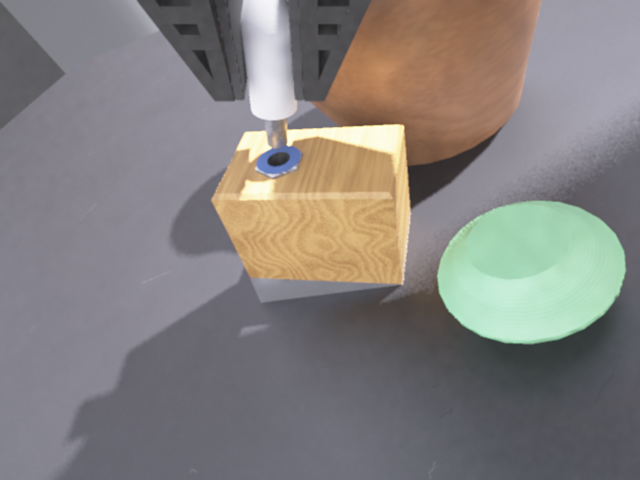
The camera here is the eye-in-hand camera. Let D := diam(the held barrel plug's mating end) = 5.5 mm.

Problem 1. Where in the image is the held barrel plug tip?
[277, 144]
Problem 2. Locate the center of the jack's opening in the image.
[278, 159]
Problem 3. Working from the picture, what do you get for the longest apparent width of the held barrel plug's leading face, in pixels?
15 px
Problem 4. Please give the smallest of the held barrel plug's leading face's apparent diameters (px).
9 px
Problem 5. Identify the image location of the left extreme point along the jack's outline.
[267, 162]
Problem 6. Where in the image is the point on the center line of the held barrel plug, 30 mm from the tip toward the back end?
[267, 27]
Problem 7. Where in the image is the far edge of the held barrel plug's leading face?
[276, 140]
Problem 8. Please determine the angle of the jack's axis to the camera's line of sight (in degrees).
55°
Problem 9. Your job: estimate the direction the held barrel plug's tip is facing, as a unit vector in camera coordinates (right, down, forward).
[0.00, 0.67, 0.74]
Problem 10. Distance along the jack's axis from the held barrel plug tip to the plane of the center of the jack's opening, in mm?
2.2 mm
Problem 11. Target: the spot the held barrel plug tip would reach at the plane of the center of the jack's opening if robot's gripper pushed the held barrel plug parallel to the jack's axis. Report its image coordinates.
[279, 151]
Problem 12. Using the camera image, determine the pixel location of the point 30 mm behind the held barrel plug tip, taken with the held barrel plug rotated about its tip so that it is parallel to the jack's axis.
[241, 30]
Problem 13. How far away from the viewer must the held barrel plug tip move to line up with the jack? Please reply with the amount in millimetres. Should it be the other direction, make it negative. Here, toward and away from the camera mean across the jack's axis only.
-3.1
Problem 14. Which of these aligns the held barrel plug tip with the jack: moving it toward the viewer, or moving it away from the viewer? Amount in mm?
toward, 3.1 mm
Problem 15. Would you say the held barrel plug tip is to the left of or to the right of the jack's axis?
right
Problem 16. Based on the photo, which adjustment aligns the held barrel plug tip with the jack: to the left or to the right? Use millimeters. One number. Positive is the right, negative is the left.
-0.9
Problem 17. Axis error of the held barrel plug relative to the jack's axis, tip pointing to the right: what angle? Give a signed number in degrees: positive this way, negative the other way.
-11
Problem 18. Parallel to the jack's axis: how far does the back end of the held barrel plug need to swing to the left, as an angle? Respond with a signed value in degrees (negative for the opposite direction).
11
